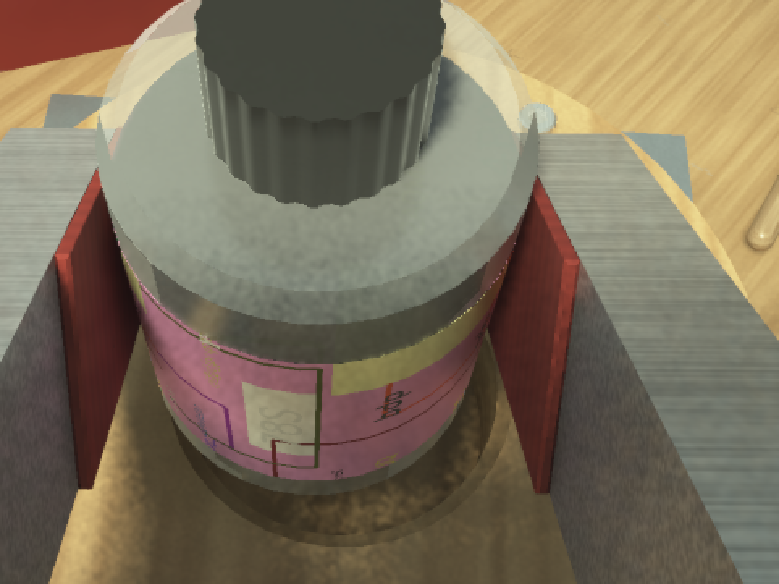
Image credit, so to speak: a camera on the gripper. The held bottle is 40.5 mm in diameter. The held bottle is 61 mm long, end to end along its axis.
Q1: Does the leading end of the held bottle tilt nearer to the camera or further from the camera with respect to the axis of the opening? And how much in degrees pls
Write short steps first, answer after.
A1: If it were straight, the held bottle would be seen about 25° from end-on
It's seen about 25° from end-on
Its back end leans 25 - 25 = 0°
=> 0°
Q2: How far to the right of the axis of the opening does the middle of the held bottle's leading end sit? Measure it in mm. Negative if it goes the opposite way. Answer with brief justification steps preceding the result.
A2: Leading end at (312, 346), opening at (340, 373)
Gap along the axis ≈ 6.8 mm
Pushed straight in, it lands at (312, 368)
Its miss has a component of 28.6 px to the left
Scale that way ≈ 7.42 px/mm
Offset = 28.6 / 7.42 = 3.9 mm
=> -3.9
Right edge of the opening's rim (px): (499, 381)
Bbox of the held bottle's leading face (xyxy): [171, 227, 452, 483]
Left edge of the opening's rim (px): (183, 364)
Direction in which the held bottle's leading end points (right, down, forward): [-0.01, 0.51, 0.86]
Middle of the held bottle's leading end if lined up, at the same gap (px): (342, 351)
